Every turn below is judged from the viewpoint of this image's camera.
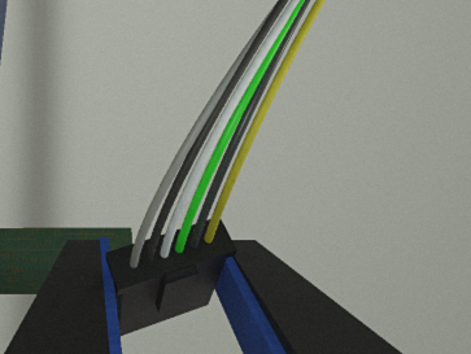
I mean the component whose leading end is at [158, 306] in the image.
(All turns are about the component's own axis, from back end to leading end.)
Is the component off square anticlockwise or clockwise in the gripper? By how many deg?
17 degrees anticlockwise
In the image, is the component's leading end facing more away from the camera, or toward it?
Away
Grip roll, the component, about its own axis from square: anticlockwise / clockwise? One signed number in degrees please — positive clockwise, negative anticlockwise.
-17
